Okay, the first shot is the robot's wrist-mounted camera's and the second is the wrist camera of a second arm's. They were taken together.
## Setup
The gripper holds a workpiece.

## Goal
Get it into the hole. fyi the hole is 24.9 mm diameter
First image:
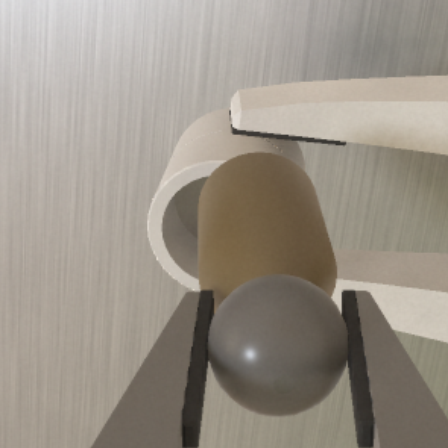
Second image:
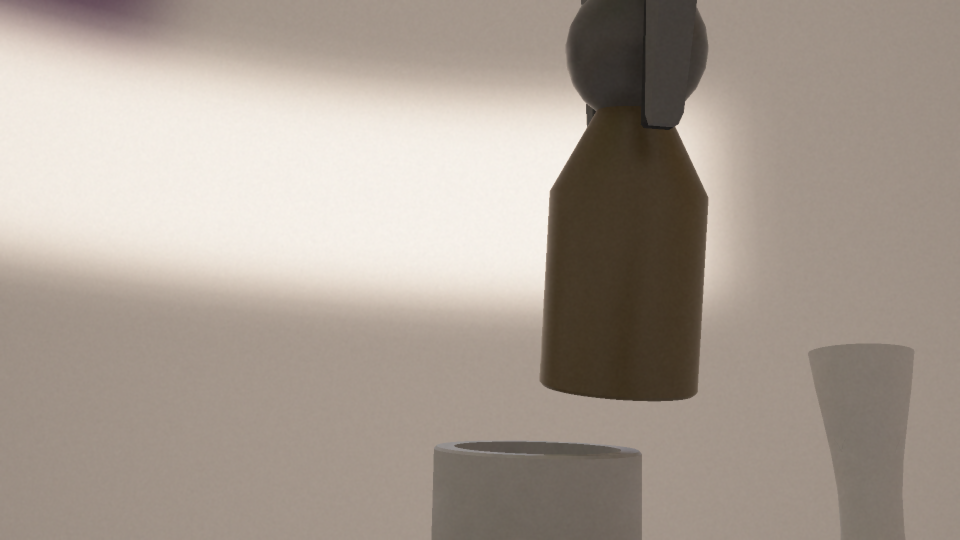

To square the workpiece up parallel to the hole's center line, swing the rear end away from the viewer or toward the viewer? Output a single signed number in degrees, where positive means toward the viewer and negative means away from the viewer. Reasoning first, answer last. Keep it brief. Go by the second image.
If it were straight, the workpiece would be seen about 90° from end-on
It's seen about 82° from end-on
Its rear end leans 90 - 82 = 8° toward the viewer, so its leading end points away from the viewer
Final answer: -8

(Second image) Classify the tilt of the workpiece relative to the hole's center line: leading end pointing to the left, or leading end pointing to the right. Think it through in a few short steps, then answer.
Leading end at [617, 388]
50 mm back along its center line: [636, 40]
If it were straight, that would be at [618, 54]
The difference has a component of 15.5 px to the right
At about 6.89 px/mm, that's 15.5 / 6.89 = 2.2 mm
Its rear end leans asin(2.2 / 50) = 3° that way, so its leading end points to the left
Final answer: Left

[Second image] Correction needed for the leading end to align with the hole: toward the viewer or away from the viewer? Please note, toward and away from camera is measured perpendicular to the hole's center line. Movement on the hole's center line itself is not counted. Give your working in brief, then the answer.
The second image: leading end at [617, 388], hole at [537, 447]
The first image: leading end at [258, 206], hole at [223, 231]
Let g be the gap along the axis, d the offset away from the second image's camera, and s the offset to the right in the second image
s ≈ 11.6 mm
In the second image it looks 8.6 mm out along the axis: 1.0 g + 0.07 d = 8.6
In the first image it looks 5.2 mm across the axis (right is positive): -1.0 d + 0.03 s = 5.2
Solving: g = 8.9 mm, d = -4.9 mm
Final answer: Away
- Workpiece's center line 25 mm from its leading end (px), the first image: [267, 268]
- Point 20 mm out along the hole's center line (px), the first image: [210, 279]
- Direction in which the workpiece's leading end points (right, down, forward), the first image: [-0.09, -0.40, 0.91]
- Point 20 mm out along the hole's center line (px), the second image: [539, 313]
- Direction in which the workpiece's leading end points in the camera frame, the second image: [-0.05, 1.00, 0.01]
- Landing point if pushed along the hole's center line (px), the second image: [617, 452]
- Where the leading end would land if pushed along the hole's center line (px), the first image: [261, 187]

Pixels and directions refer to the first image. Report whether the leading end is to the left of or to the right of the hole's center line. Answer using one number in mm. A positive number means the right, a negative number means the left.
5.6

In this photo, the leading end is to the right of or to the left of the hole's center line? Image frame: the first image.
Right
